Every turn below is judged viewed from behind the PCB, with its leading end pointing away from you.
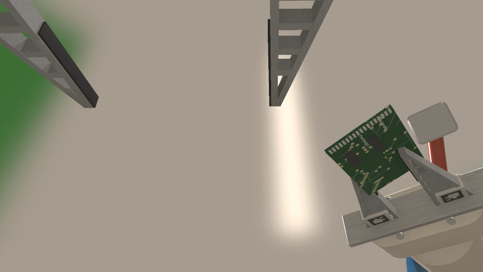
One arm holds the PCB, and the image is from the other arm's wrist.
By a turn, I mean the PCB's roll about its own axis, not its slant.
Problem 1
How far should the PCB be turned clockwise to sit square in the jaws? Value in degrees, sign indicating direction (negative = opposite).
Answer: -14
